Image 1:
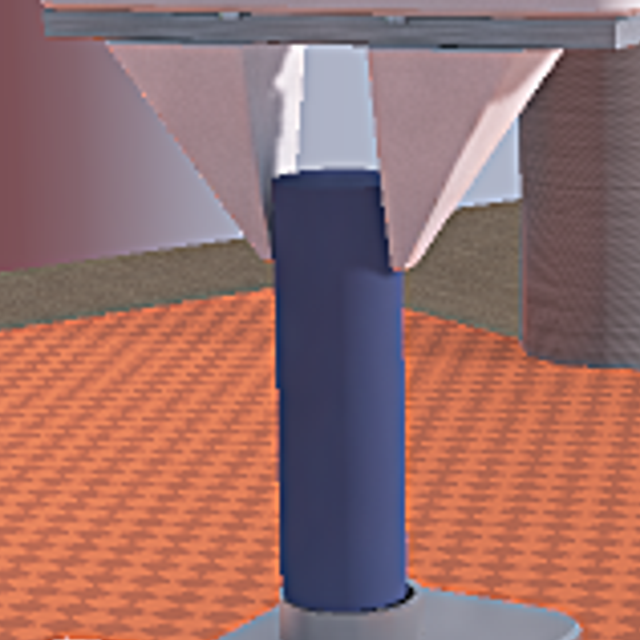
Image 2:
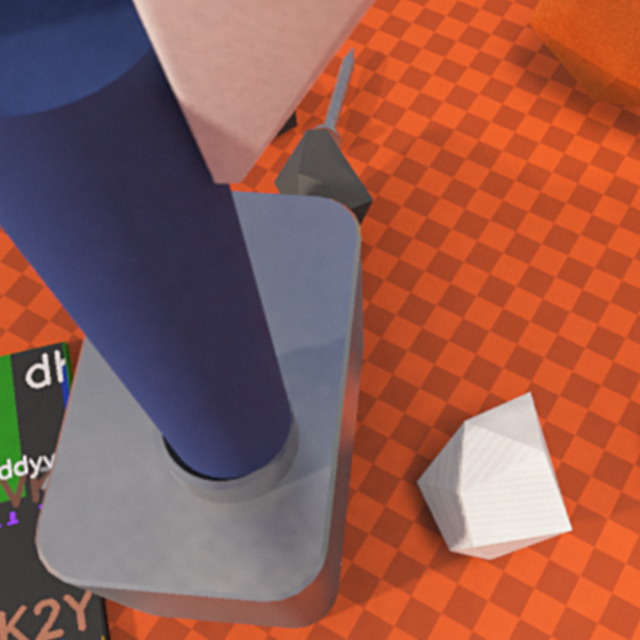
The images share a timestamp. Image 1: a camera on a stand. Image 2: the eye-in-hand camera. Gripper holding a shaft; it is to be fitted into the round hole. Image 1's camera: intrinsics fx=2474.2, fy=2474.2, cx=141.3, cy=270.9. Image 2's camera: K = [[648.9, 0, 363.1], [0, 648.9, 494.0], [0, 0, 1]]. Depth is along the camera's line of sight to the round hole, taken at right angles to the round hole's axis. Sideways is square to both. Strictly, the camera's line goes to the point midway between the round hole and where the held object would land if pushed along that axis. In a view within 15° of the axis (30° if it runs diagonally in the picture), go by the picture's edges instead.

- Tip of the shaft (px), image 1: (343, 590)
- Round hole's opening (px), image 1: (351, 591)
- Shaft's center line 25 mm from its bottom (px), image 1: (341, 469)
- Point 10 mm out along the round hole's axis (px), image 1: (350, 543)
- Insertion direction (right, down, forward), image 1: [0.03, 0.98, 0.19]
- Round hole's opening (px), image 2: (223, 422)
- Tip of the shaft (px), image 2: (230, 420)
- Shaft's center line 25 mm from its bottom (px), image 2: (199, 358)
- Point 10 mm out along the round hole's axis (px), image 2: (212, 401)
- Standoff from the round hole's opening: 0.2 mm
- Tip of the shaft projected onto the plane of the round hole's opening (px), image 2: (230, 420)
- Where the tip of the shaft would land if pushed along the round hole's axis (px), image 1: (343, 591)
